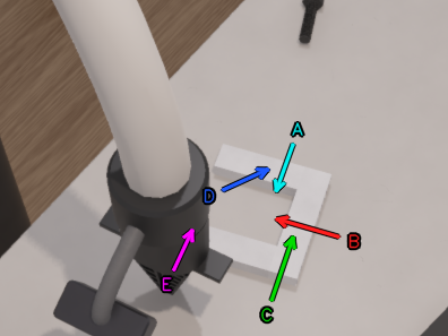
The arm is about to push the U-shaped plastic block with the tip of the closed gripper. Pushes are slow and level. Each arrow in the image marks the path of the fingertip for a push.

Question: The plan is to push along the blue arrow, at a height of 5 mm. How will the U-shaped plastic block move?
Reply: It slides, and turns clockwise by about 20° (seen from above).
